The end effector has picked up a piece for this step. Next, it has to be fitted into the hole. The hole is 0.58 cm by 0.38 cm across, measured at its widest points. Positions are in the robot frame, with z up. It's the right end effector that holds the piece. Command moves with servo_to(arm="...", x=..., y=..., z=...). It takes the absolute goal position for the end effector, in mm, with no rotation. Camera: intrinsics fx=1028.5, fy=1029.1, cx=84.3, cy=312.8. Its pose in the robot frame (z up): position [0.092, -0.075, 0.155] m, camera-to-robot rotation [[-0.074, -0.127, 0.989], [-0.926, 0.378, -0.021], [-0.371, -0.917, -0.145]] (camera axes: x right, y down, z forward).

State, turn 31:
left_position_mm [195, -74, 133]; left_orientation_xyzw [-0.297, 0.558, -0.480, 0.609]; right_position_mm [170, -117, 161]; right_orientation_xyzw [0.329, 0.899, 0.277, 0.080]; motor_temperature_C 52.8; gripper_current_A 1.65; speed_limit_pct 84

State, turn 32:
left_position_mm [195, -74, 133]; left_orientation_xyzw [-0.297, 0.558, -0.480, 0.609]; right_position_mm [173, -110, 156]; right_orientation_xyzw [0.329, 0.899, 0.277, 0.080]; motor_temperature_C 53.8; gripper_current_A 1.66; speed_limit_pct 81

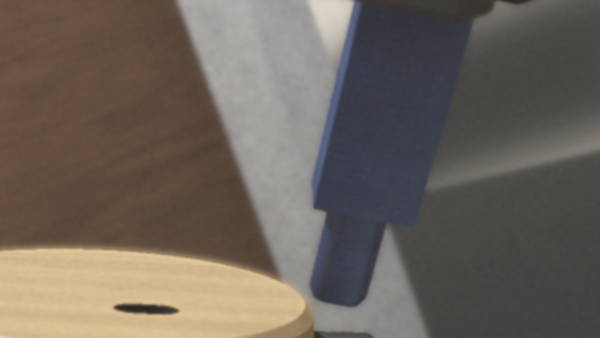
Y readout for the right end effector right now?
-110 mm

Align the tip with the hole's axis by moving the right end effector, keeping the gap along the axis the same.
servo_to(arm="right", x=171, y=-94, z=163)

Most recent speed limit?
81%

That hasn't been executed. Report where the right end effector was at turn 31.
[170, -117, 161]

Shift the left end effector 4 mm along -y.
servo_to(arm="left", x=195, y=-78, z=133)
